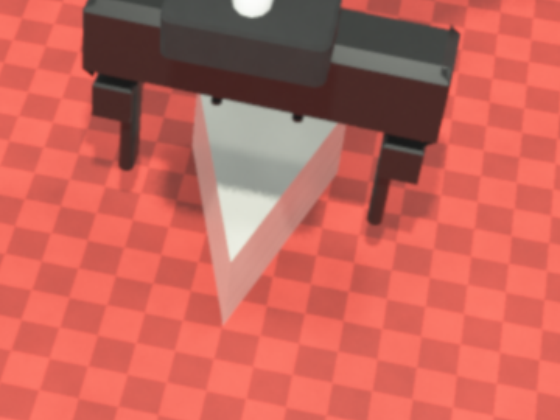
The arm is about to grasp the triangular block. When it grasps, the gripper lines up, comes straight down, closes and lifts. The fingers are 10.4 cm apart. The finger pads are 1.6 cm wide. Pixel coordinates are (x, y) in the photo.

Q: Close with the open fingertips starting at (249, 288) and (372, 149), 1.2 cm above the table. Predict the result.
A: A finger hits the triangular block on the way in.
